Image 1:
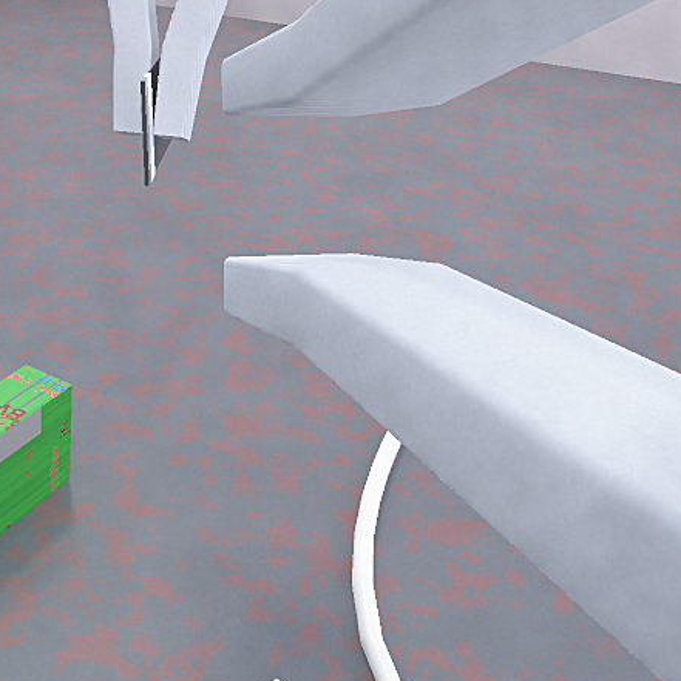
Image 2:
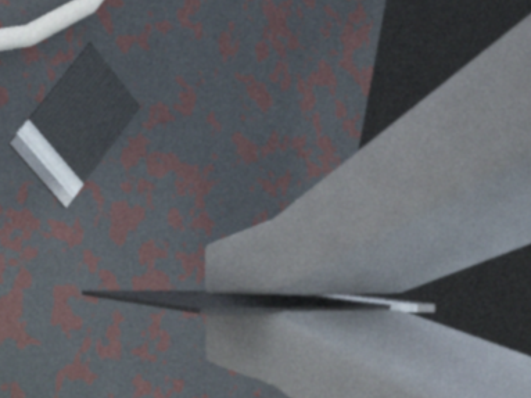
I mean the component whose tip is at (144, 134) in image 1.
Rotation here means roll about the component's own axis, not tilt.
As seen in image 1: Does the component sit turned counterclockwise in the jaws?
Yes
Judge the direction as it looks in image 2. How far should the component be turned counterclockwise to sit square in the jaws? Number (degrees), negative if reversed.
6
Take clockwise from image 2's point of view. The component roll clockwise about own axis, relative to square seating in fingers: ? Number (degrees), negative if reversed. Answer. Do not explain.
6
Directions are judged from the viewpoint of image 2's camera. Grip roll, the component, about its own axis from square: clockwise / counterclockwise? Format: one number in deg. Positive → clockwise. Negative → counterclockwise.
6
